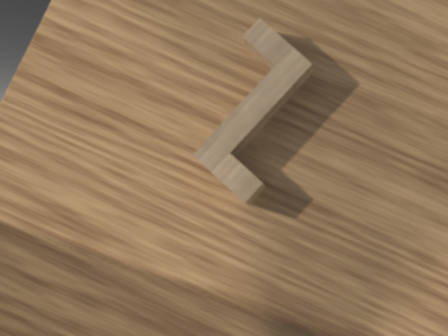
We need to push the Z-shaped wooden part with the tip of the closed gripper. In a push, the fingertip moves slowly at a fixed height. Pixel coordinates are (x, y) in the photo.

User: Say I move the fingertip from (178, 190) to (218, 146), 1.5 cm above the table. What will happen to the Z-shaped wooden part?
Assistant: It slides along with almost no turn.
